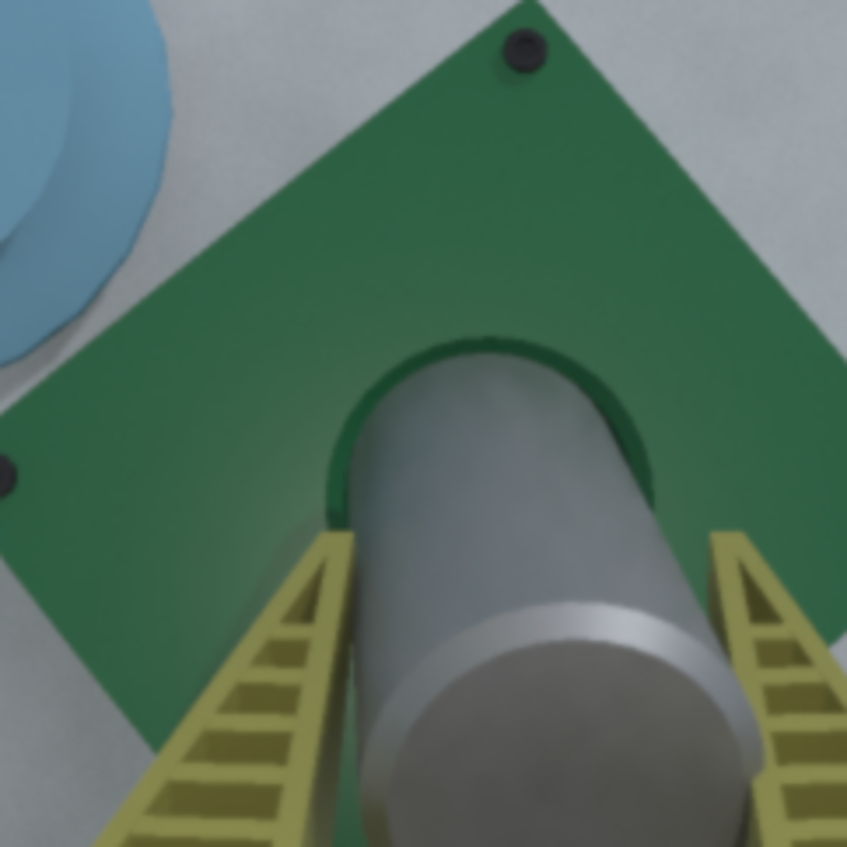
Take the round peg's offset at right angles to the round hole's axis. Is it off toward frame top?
Yes
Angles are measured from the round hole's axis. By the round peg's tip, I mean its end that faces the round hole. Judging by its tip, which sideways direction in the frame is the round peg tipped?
Left
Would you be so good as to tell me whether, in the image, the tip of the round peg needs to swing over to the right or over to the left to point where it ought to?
It needs to swing 3.4° over to the right.
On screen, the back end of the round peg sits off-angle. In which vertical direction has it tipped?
Down
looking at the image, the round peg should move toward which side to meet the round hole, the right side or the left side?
the right side
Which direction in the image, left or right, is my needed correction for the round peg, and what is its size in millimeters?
Right, 1 mm
